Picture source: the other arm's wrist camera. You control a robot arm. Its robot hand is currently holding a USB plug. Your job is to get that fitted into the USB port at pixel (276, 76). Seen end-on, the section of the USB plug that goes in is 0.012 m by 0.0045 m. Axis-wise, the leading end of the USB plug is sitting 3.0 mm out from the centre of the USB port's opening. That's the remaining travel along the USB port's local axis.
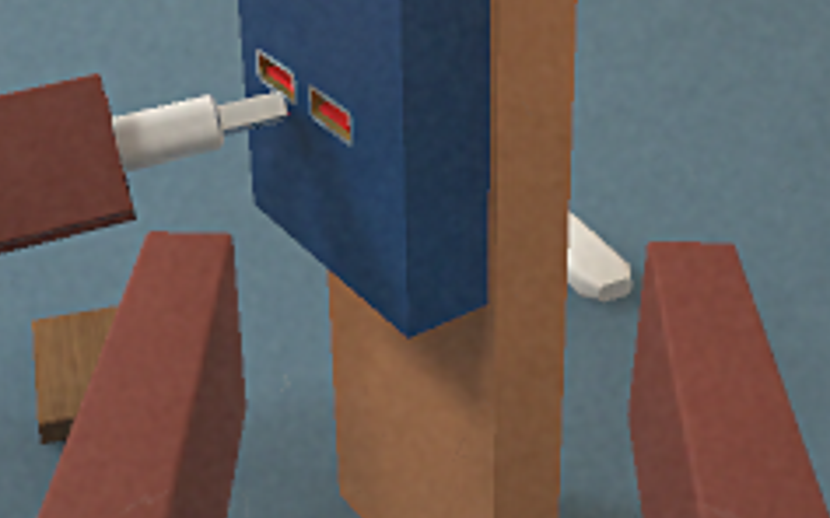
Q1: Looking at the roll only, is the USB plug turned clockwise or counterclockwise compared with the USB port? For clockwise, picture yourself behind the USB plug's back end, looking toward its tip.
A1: counterclockwise

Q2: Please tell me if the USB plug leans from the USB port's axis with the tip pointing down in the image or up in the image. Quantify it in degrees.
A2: down, 4°

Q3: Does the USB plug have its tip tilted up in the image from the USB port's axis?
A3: no

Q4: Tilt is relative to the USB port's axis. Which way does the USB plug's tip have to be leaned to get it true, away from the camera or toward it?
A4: Away

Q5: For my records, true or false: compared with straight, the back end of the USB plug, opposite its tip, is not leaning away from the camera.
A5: False

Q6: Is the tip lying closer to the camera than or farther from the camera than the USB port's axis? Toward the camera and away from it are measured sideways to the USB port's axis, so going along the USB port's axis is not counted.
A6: closer

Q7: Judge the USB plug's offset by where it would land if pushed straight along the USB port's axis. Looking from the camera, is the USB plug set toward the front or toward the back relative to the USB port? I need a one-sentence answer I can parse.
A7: It is set toward the front.
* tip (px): x=282, y=106
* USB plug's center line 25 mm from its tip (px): x=145, y=139
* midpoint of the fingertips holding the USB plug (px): x=119, y=150
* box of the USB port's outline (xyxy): [258, 52, 294, 101]
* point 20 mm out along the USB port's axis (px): x=177, y=106
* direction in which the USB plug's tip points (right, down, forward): [0.95, -0.23, 0.20]
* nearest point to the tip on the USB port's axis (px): x=261, y=81
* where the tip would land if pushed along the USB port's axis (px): x=297, y=101
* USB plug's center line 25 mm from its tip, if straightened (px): x=155, y=146
